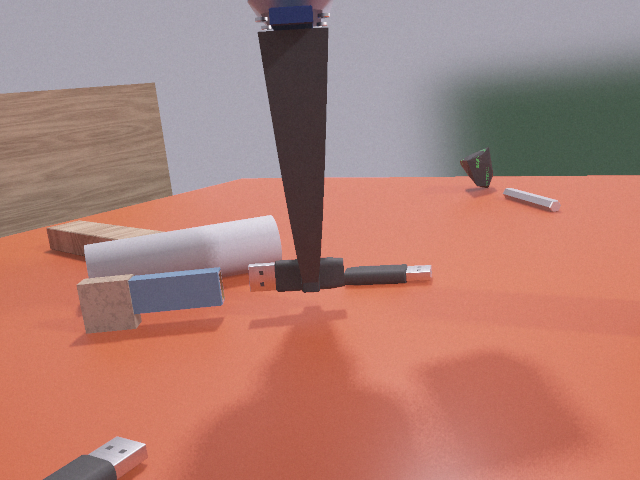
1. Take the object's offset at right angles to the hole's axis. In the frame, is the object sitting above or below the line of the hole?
Above
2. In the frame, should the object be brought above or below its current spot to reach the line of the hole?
Below
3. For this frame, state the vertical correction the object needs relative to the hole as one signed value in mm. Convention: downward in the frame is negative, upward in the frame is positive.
-2.4 mm
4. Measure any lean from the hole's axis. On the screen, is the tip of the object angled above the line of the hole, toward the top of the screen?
Yes
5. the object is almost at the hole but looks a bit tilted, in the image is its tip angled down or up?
its tip is angled up.
